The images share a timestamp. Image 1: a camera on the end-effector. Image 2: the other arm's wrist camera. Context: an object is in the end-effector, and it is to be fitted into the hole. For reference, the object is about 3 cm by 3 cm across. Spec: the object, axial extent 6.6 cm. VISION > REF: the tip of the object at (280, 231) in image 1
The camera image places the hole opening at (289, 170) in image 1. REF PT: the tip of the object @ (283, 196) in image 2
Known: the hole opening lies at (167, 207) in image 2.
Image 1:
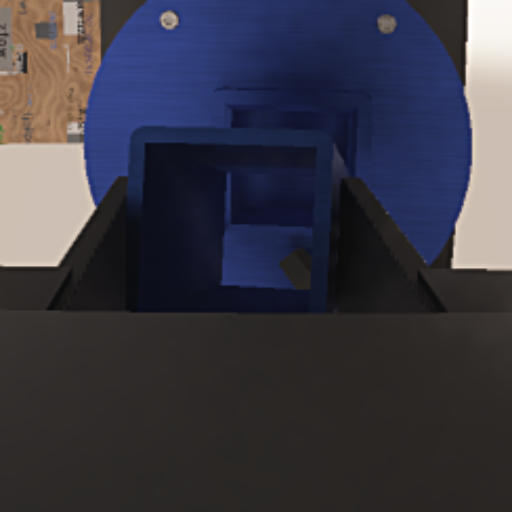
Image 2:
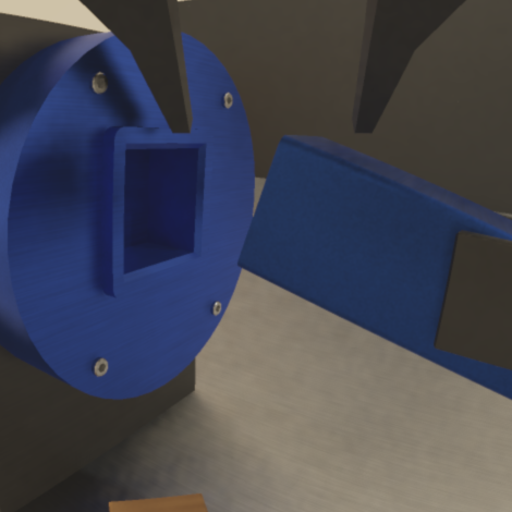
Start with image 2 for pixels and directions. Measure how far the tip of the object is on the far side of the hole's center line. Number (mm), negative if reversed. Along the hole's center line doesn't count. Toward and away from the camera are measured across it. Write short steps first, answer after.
Image 2: tip at (283, 196), hole at (167, 207)
Image 1: tip at (280, 231), hole at (289, 170)
Let g be the gap along the axis, d the offset away from image 2's camera, and s the offset downward in image 2
s ≈ -6.5 mm
In image 2 it looks 25.8 mm out along the axis: 0.79 g + 0.61 d + 0.02 s = 25.8
In image 1 it looks 0.5 mm across the axis (right is positive): -1.0 d = 0.5
Solving: g = 33.2 mm, d = -0.5 mm
Final answer: -0.5
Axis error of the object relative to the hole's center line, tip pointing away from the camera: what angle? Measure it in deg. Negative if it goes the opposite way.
-7
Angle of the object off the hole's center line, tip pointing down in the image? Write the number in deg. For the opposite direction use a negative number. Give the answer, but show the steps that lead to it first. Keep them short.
Tip at (283, 196)
30 mm back along its center line: (403, 251)
If it were straight, that would be at (412, 215)
The difference has a component of 37.1 px down in the image
At about 4.66 px/mm, that's 37.1 / 4.66 = 8.0 mm
Its rear end leans asin(8.0 / 30) = 15° that way, so its tip points up in the image
Final answer: -15
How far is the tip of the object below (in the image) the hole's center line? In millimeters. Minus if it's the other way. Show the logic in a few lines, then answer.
Tip at (283, 196), hole at (167, 207)
Gap along the axis ≈ 33.1 mm
Pushed straight in, it lands at (169, 182)
Its miss has a component of 24.7 px up in the image
Scale that way ≈ 3.79 px/mm
Offset = 24.7 / 3.79 = 6.5 mm
Final answer: -6.5
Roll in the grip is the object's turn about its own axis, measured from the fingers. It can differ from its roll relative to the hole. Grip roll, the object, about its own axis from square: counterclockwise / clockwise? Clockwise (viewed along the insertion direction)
Clockwise
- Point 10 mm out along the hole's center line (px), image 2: (198, 211)
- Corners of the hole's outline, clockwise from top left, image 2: (130, 149), (203, 148), (198, 252), (128, 275)
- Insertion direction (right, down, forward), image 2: [-0.89, -0.17, 0.42]
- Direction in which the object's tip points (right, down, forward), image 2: [-0.87, -0.42, 0.27]
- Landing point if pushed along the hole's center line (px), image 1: (286, 195)
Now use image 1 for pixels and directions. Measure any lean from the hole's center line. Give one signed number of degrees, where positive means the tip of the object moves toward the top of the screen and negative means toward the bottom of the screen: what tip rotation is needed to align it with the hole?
16
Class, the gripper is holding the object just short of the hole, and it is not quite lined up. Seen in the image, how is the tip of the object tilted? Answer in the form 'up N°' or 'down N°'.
down 16°
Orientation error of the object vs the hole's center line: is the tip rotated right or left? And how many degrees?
Right, 4°
